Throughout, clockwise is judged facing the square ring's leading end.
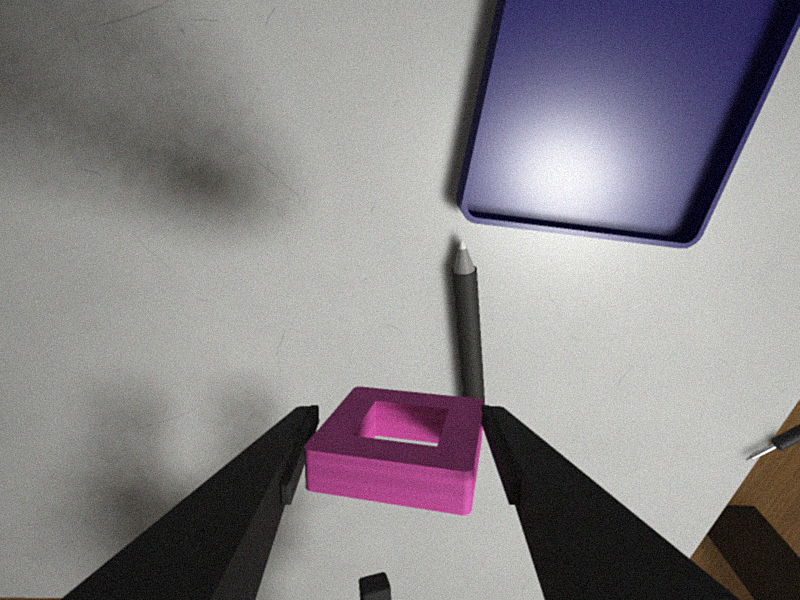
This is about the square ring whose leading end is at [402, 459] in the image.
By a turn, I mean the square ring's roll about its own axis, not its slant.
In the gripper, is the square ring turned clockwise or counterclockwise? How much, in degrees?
counterclockwise, 13.3°
